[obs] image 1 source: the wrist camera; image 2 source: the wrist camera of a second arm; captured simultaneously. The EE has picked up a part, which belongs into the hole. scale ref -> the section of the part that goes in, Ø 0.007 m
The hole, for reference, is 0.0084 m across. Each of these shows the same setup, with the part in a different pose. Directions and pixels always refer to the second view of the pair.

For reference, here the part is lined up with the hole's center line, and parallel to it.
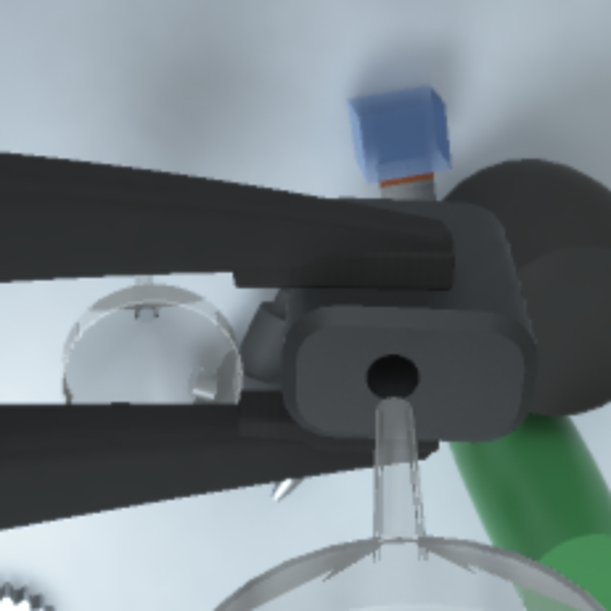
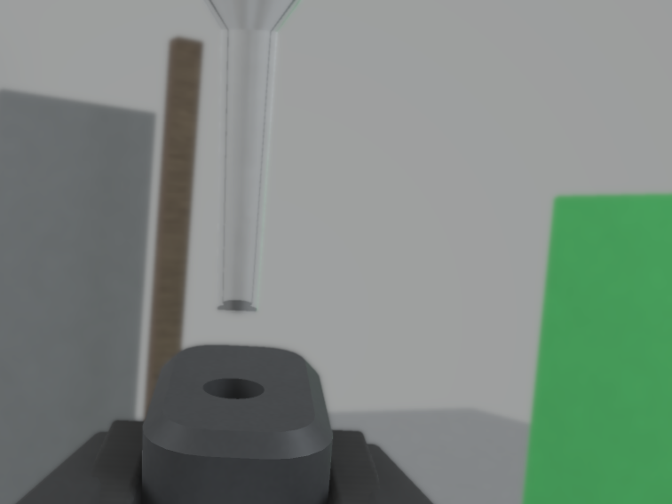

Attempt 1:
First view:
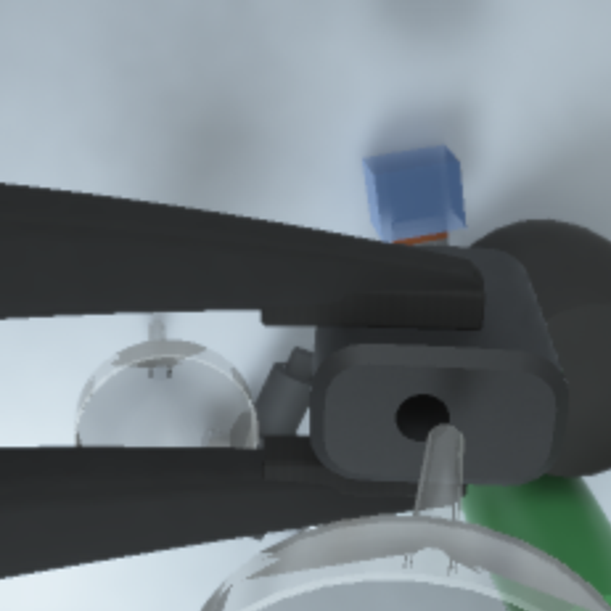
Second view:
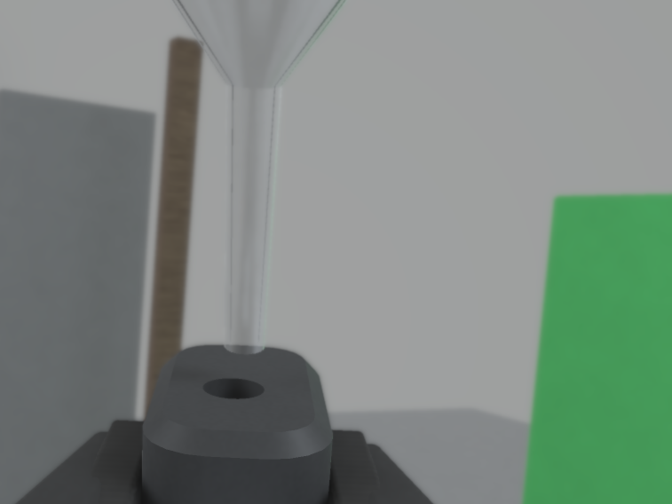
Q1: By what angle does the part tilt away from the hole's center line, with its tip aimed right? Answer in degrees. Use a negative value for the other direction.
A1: +1
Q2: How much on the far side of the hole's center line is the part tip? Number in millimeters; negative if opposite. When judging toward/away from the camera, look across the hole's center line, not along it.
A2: +3
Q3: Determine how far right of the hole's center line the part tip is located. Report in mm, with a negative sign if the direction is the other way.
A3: +1
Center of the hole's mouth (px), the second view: [233, 388]
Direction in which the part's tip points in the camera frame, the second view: [-0.03, 0.93, 0.37]

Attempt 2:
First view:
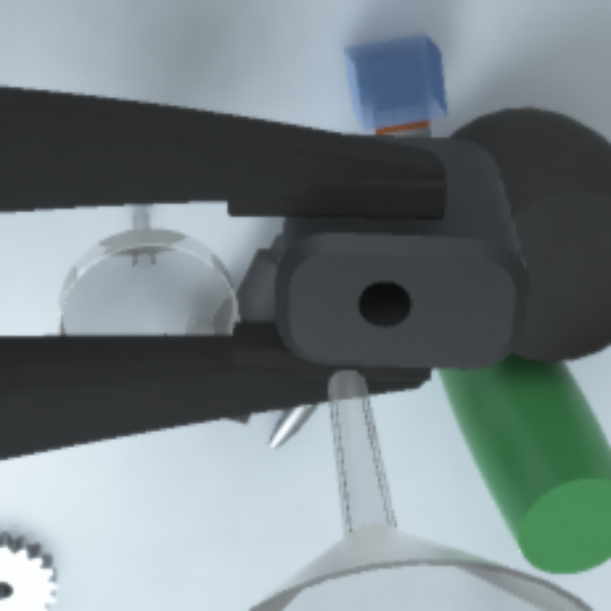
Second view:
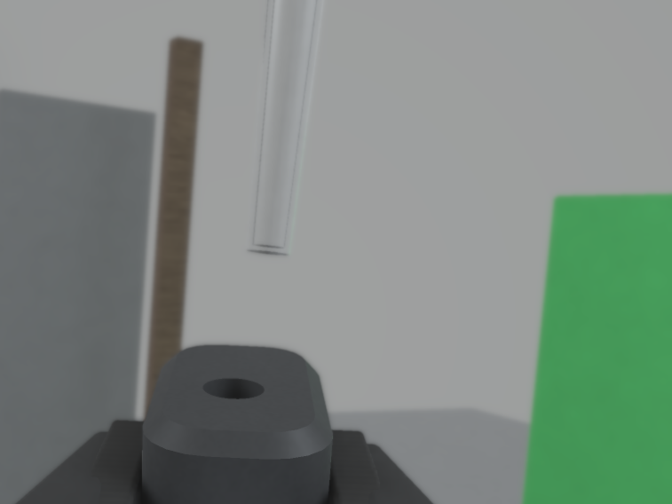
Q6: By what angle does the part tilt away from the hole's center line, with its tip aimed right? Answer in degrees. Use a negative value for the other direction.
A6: -3
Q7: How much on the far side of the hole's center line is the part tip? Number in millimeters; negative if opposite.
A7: -6
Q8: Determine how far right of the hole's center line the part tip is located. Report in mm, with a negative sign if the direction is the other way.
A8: +4
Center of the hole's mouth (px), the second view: [233, 388]
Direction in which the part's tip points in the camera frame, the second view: [-0.10, 0.98, 0.16]

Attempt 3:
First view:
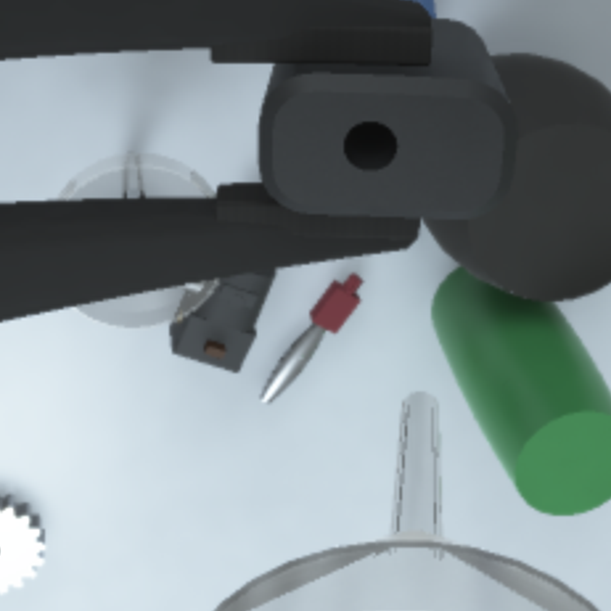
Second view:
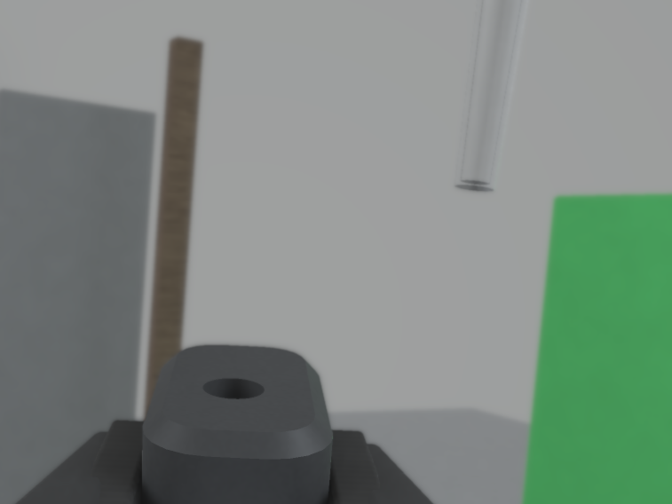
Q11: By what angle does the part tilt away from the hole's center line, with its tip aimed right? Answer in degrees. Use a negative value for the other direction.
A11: -2
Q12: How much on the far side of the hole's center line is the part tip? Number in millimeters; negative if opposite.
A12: +13
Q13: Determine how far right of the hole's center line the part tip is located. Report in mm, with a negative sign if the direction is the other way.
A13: +30
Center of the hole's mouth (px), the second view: [233, 388]
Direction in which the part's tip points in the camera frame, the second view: [-0.07, 0.95, 0.31]
